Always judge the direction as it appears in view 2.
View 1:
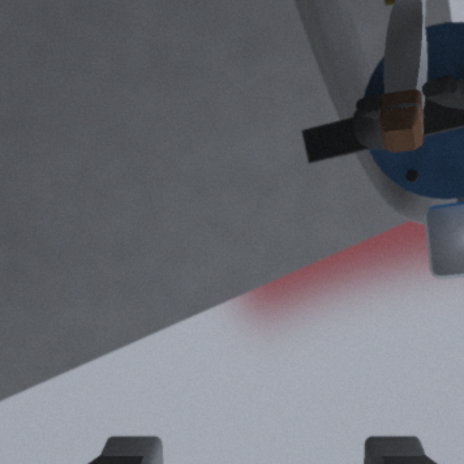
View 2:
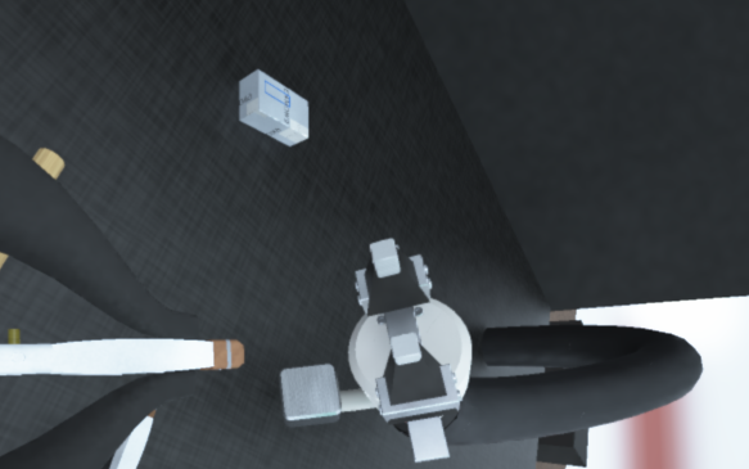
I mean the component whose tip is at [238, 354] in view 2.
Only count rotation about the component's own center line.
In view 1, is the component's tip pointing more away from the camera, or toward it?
toward
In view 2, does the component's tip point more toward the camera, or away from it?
away
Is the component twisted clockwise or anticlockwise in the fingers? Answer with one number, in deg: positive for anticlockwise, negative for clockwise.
6.7
